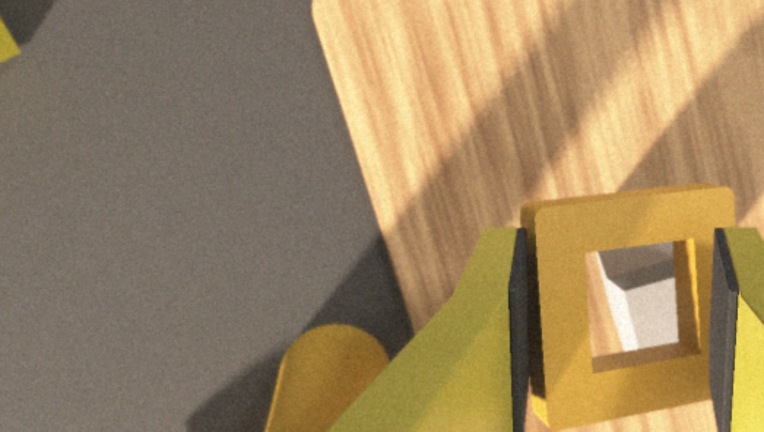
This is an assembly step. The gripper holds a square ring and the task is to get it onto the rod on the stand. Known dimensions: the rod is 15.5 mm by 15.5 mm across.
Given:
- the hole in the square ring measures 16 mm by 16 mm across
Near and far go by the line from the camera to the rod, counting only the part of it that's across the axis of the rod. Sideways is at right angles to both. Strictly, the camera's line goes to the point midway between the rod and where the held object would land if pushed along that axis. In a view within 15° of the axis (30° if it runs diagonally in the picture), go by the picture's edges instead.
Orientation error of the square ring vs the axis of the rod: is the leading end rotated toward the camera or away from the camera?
away

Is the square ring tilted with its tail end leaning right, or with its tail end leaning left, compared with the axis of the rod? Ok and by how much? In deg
18° right

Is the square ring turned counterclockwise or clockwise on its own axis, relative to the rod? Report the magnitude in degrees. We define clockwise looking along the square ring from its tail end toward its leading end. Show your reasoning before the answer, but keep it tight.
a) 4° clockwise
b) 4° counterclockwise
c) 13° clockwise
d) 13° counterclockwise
Across its leading end, its midline runs from [617, 191] to [630, 397]
Matched to the rod, that would run from [595, 196] to [651, 390]
So it's rolled about 13° clockwise
So: c

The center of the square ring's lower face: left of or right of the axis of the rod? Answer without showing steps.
left

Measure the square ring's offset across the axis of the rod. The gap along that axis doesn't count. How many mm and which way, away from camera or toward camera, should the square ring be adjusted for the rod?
10.2 mm away from the camera.

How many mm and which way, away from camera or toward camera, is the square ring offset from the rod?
10.2 mm toward the camera.

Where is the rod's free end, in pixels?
[669, 314]

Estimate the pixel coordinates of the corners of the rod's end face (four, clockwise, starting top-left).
[624, 291], [697, 270], [713, 337], [641, 358]

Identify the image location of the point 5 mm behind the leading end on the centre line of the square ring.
[638, 301]

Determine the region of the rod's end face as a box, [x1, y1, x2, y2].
[624, 270, 713, 358]

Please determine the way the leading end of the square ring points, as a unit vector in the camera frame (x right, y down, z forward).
[-0.36, 0.01, 0.93]

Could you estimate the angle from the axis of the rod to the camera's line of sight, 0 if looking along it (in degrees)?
29

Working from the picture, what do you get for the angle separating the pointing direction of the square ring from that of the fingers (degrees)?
29

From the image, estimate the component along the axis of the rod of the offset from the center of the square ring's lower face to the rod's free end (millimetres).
8.2

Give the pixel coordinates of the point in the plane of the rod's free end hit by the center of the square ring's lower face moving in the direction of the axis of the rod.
[615, 270]
